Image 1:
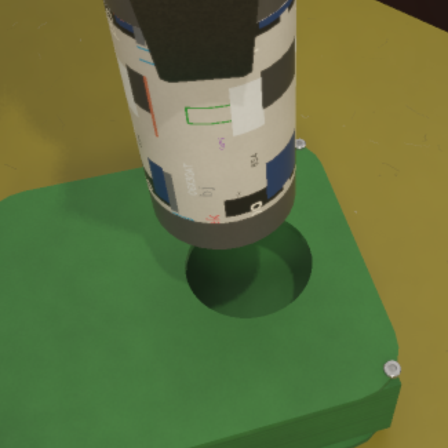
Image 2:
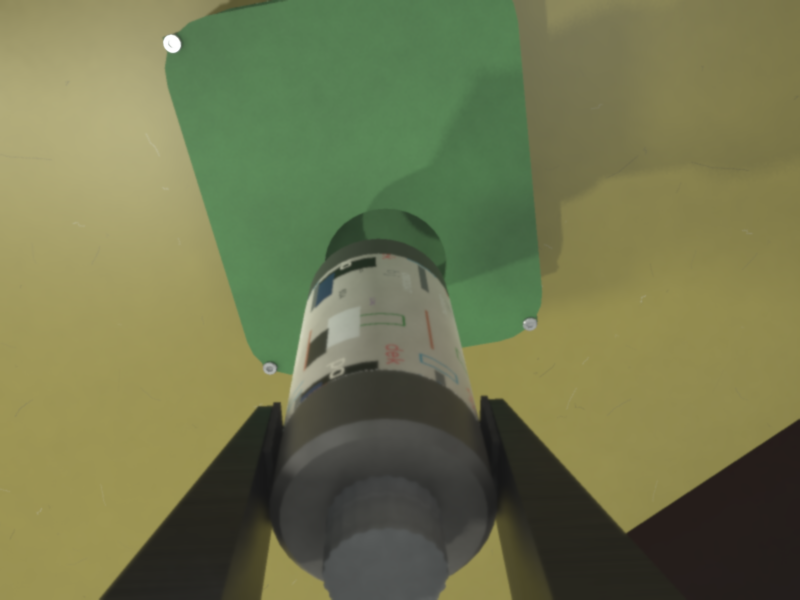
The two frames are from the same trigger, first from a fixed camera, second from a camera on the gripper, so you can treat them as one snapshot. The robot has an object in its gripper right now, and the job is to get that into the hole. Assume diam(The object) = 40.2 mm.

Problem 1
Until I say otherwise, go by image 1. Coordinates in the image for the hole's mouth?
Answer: (248, 261)
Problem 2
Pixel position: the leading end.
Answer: (224, 195)
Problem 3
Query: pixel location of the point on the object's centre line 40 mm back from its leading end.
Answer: (212, 87)
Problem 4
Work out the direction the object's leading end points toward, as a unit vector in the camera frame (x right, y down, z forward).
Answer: [0.00, 0.68, 0.73]
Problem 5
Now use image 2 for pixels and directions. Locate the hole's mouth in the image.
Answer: (385, 267)
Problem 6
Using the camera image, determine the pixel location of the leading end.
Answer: (378, 301)
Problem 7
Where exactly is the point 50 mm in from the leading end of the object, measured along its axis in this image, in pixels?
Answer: (381, 399)
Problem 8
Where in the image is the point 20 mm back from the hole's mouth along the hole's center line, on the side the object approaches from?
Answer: (387, 292)
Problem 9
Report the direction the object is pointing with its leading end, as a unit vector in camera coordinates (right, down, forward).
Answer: [-0.04, -0.44, 0.90]
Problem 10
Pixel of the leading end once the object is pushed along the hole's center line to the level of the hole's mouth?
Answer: (377, 252)
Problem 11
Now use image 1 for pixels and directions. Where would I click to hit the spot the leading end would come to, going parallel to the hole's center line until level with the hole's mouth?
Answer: (233, 270)
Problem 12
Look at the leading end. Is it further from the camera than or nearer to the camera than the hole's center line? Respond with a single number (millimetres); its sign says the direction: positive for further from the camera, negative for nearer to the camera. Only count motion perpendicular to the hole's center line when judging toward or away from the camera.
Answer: -2.7
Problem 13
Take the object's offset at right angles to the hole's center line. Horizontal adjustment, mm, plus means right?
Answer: 5.4 mm
